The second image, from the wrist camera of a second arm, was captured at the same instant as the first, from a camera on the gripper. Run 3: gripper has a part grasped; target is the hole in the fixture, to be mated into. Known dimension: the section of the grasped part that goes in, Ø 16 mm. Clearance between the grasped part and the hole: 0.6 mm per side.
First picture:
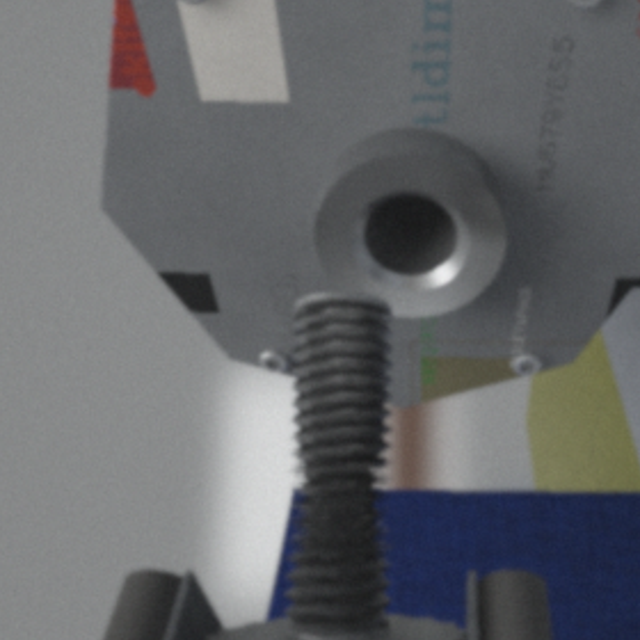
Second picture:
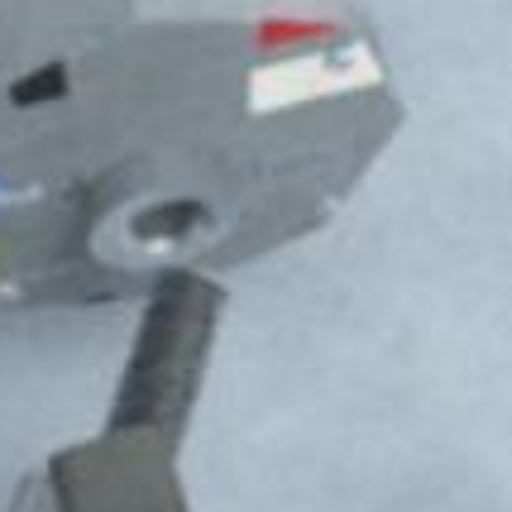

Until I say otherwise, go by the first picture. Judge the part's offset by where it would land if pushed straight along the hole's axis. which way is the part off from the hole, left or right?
left
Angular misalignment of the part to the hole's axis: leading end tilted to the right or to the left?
left
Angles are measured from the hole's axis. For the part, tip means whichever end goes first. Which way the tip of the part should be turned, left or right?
It should be turned to the right.
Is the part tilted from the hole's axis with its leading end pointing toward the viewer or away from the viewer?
toward
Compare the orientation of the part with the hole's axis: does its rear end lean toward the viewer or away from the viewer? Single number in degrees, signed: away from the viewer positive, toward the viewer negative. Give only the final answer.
33
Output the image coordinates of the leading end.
(343, 305)
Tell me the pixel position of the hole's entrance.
(410, 244)
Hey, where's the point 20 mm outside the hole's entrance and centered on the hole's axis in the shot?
(406, 316)
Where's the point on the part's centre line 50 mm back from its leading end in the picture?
(338, 634)
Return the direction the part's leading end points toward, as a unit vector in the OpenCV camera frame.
[-0.01, -0.98, 0.18]
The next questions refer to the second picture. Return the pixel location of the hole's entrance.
(167, 227)
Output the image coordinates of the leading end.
(195, 282)
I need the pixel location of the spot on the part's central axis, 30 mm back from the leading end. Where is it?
(149, 415)
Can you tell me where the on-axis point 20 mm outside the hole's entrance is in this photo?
(193, 309)
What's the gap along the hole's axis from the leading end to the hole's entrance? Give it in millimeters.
19 mm
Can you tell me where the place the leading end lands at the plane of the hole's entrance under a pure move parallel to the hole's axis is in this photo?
(169, 202)
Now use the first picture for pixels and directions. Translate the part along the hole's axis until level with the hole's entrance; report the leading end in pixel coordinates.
(354, 238)
